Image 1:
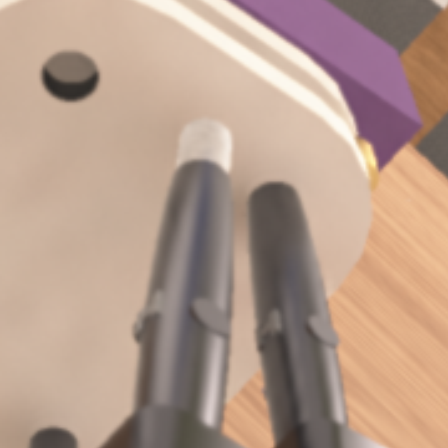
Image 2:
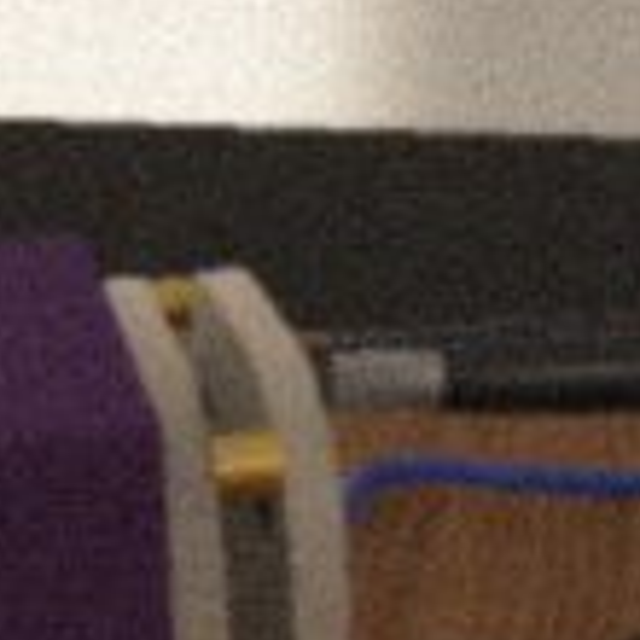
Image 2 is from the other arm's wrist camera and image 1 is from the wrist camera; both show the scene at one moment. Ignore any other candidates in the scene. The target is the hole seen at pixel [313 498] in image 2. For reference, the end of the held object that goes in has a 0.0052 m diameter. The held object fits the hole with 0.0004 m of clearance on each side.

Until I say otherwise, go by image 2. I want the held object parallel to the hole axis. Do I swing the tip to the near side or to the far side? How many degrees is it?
near side, 5 degrees

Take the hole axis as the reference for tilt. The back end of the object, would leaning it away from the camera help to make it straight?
Yes

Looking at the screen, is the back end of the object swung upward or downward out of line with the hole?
downward

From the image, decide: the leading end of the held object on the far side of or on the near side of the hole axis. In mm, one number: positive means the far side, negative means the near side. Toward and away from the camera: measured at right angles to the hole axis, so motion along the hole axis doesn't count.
10.9

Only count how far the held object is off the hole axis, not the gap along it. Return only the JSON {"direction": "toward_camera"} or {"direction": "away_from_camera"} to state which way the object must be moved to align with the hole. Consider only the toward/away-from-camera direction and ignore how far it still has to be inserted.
{"direction": "toward_camera"}

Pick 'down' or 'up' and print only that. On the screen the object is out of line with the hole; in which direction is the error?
up

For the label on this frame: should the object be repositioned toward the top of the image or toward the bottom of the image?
Bottom
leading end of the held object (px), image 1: (205, 140)
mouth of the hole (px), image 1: (70, 76)
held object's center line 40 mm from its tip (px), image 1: (181, 381)
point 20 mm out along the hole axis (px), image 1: (63, 181)
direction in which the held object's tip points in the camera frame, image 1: [0.02, -0.49, 0.87]
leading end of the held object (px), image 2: (331, 384)
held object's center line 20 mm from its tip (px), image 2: (555, 375)
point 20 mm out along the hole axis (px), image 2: (548, 472)
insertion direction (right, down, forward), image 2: [-0.98, 0.11, -0.16]
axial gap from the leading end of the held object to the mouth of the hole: 5.0 mm
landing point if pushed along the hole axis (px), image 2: (276, 389)
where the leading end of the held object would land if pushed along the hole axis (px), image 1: (203, 115)
